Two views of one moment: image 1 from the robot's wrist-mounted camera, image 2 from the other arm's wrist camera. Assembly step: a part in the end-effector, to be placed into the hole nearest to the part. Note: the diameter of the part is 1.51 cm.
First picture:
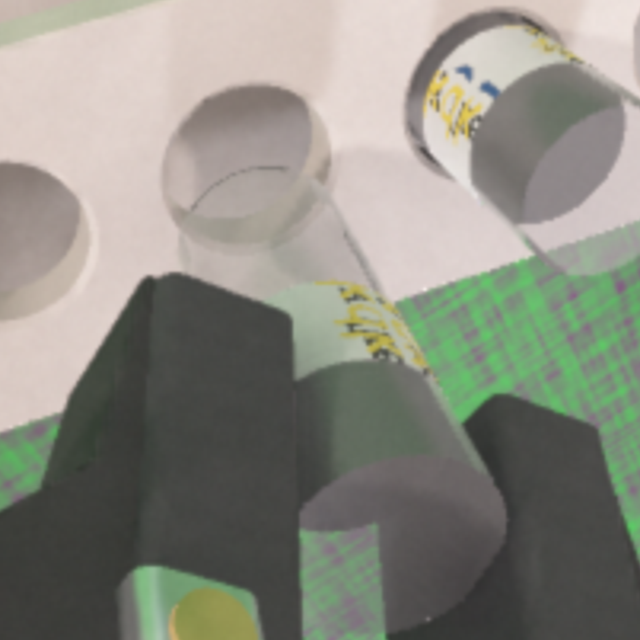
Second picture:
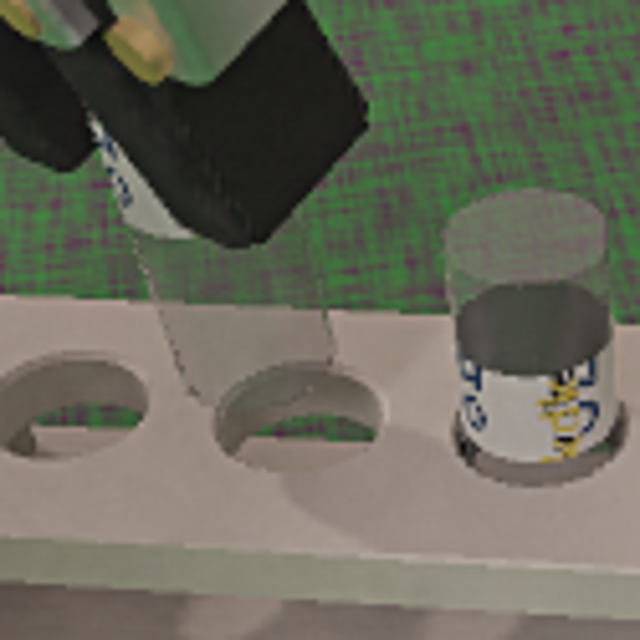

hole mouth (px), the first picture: (252, 170)
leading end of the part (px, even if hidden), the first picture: (259, 238)
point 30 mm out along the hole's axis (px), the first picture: (368, 334)
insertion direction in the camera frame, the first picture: [-0.28, -0.51, 0.81]
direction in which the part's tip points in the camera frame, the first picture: [-0.20, -0.55, 0.81]
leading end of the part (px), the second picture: (260, 367)
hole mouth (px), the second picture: (301, 415)
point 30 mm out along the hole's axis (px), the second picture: (251, 148)
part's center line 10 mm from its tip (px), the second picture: (233, 280)
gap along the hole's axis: 7.8 mm
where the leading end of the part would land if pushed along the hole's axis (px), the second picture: (273, 430)
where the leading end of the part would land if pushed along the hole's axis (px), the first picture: (235, 201)

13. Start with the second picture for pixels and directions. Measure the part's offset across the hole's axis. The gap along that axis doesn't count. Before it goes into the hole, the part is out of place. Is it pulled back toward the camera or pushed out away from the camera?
Pulled back

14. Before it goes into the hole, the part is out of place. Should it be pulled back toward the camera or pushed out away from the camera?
Pushed out

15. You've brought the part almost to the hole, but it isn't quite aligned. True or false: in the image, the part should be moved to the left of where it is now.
False

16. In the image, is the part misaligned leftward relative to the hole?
Yes

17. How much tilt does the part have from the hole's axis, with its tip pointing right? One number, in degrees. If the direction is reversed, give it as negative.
5

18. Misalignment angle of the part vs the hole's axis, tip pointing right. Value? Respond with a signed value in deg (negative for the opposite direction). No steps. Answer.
5
